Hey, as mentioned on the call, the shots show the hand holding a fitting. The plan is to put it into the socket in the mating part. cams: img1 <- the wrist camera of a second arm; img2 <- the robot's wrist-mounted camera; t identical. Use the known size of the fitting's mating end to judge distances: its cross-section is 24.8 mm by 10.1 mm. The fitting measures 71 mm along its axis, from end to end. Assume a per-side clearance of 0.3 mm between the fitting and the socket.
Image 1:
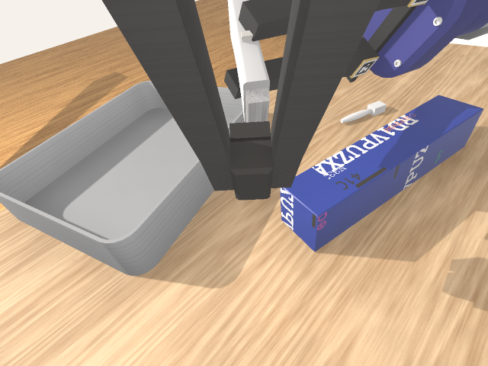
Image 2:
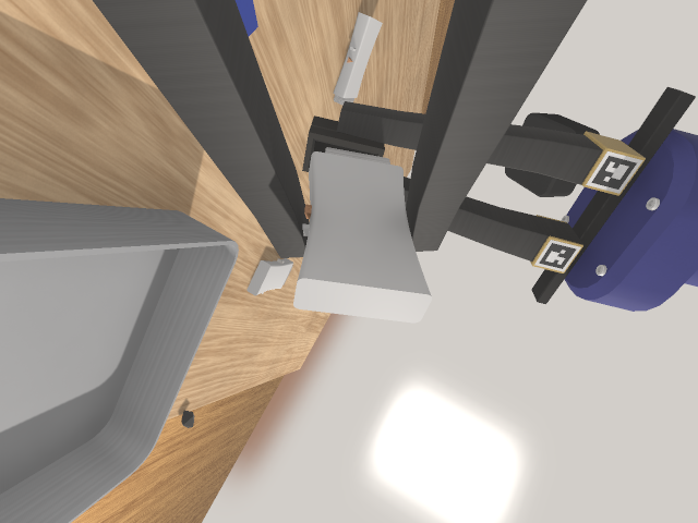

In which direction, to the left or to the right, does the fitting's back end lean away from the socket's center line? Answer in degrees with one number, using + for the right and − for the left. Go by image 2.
2.8

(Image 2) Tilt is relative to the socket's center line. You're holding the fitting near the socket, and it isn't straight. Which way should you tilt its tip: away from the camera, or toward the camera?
away

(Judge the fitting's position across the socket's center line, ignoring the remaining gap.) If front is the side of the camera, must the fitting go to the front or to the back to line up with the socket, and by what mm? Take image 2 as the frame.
To the back, 3.5 mm.

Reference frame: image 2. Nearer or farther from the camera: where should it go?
farther

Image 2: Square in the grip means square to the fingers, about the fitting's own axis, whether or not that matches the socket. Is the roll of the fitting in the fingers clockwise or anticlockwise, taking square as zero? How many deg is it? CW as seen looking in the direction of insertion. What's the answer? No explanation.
Clockwise, 14.7°
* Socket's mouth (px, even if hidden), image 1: (250, 142)
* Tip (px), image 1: (258, 117)
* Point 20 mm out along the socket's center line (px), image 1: (248, 109)
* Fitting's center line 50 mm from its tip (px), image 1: (244, 40)
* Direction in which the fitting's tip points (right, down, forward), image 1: [0.13, 0.92, -0.36]
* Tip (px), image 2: (355, 163)
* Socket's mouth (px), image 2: (342, 160)
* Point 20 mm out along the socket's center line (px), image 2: (340, 181)
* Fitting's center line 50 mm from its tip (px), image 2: (359, 247)
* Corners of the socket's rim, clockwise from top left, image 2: (315, 141), (375, 155), (368, 178), (310, 165)
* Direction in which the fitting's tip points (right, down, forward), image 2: [-0.01, -0.68, 0.73]
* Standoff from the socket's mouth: 10.9 mm
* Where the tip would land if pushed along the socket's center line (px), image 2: (355, 153)
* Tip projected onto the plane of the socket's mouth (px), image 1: (259, 136)

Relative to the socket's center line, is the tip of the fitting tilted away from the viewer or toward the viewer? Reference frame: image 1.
Away

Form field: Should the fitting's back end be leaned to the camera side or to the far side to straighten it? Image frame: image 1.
The back end should be leaned 3.9° to the far side.
